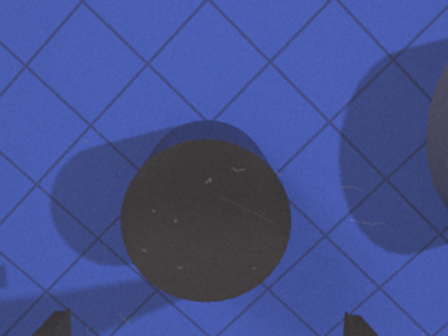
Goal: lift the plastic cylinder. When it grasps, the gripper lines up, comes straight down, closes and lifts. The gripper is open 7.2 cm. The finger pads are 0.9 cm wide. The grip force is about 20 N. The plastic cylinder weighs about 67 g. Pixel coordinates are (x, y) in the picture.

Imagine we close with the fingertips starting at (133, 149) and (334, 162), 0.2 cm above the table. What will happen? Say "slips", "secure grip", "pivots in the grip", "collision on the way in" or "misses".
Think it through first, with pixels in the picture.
Way in: clear.
The fingers overlap it by 4.3 cm from their tips.
Width at the pads: 4.2 cm
Once gripped, the pads press on it about 15° from head-on.
Weight: about 67 g
Center of mass: (206, 199), 1.1 cm horizontally from the middle of where it's gripped
The pads can hold that.
Answer: secure grip
